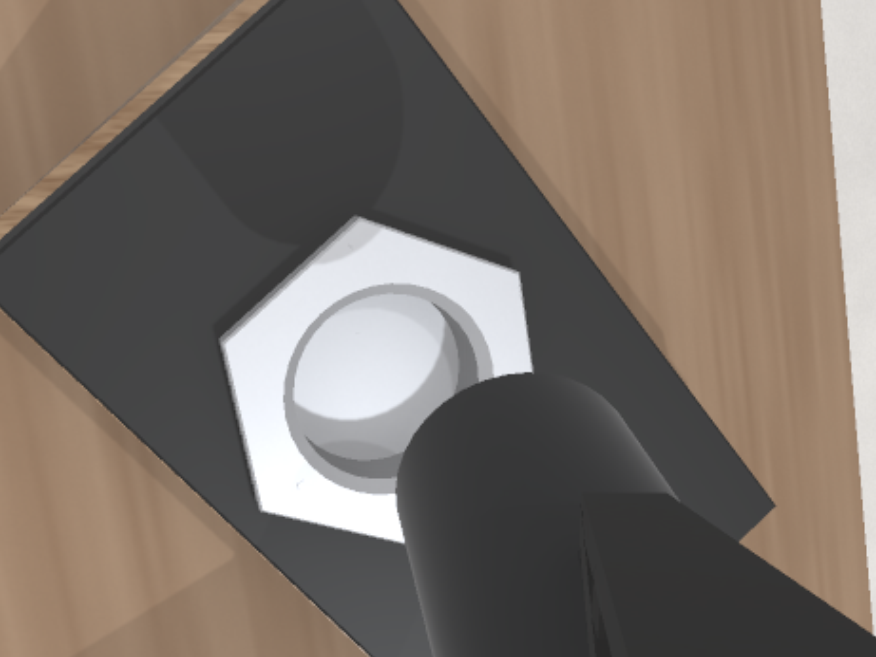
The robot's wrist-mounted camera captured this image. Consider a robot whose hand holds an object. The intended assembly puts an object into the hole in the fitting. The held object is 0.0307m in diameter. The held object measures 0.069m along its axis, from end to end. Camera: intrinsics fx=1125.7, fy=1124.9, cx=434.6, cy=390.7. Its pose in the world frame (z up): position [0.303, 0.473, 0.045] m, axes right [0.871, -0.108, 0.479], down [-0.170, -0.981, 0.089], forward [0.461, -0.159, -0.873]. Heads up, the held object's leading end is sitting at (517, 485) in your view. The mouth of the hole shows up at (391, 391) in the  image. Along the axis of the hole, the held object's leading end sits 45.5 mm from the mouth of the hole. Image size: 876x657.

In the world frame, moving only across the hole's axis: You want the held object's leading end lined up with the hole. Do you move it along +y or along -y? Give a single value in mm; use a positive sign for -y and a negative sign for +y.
-0.3
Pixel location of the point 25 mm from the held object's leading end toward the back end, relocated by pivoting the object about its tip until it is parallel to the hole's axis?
(608, 565)
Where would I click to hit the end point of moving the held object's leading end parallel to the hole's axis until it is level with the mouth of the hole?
(410, 390)
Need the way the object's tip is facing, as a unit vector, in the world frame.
[0.35, 0.28, -0.89]
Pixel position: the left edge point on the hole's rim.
(296, 399)
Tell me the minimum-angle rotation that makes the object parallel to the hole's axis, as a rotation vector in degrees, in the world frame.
[-8, 9, 0]
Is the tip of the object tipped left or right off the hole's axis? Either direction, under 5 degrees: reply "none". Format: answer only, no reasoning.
right
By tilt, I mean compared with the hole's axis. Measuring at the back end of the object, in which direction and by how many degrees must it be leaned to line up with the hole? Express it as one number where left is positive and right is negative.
-9°
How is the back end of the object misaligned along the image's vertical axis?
Tilted down
